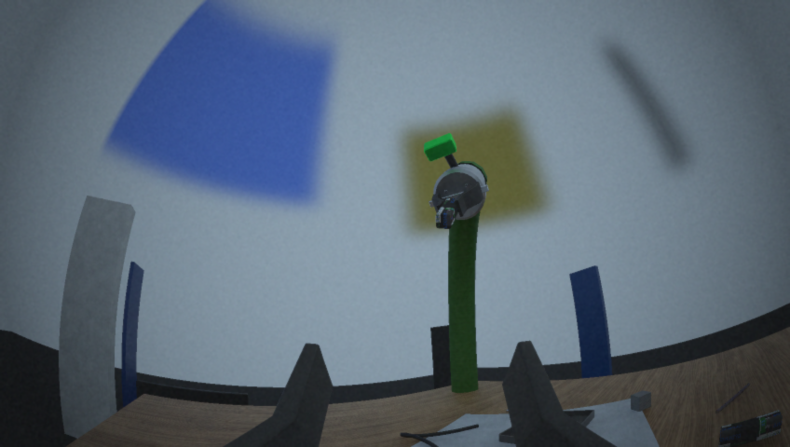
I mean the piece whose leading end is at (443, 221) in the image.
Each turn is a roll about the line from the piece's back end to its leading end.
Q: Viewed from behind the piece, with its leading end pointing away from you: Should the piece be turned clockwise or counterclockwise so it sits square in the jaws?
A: Clockwise

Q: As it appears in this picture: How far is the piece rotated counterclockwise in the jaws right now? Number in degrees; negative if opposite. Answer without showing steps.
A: -18
